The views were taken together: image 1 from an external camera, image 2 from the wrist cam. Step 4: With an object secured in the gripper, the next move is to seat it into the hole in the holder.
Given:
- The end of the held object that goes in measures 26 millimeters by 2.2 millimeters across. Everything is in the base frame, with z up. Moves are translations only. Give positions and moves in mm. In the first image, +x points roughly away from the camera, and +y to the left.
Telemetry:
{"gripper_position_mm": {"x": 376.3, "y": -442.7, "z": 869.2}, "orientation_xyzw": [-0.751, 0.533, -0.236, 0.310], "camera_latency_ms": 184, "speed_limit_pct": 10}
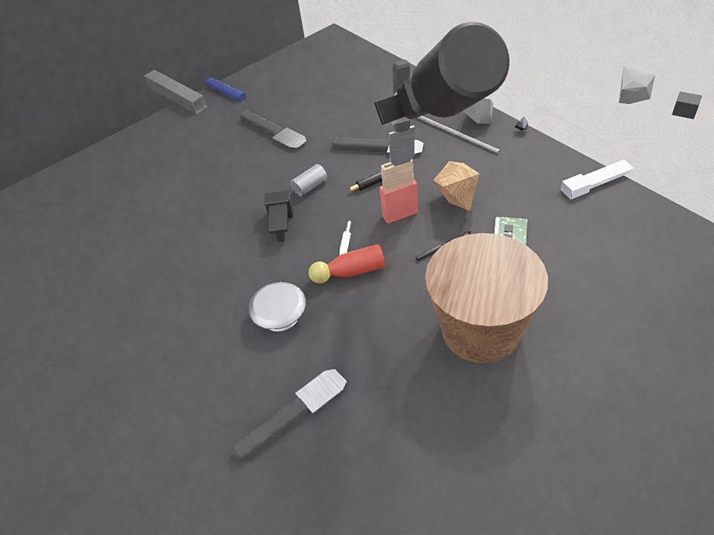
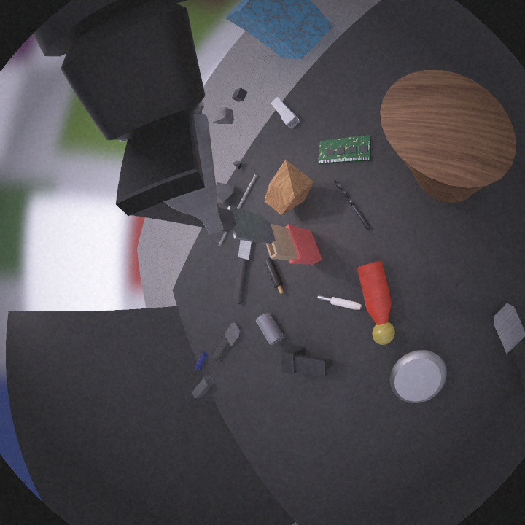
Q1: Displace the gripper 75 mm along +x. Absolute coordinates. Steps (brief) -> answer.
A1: Now at {"x": 376.3, "y": -442.7, "z": 869.2}
Move by {"x": 75.0, "y": 0.0, "z": 0.0}
x: 376.3 + 75.0 = 451.3
y: -442.7 + 0.0 = -442.7
z: 869.2 + 0.0 = 869.2
So: {"x": 451.3, "y": -442.7, "z": 869.2}
